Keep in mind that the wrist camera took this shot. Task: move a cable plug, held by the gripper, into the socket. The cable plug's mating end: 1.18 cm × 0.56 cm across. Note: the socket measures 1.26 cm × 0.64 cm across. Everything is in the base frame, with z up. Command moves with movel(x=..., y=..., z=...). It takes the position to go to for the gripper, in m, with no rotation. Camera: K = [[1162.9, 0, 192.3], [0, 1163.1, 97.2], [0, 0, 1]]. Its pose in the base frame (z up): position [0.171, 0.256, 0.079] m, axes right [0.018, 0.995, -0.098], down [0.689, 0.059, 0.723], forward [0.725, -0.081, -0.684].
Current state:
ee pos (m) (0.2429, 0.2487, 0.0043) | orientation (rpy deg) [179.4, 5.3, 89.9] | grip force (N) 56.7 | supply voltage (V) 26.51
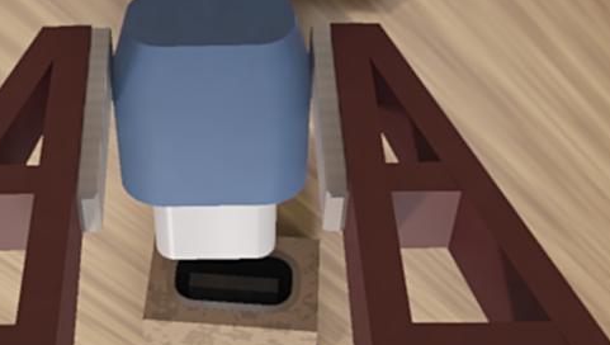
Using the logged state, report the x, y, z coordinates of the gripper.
(0.2429, 0.2487, 0.0043)
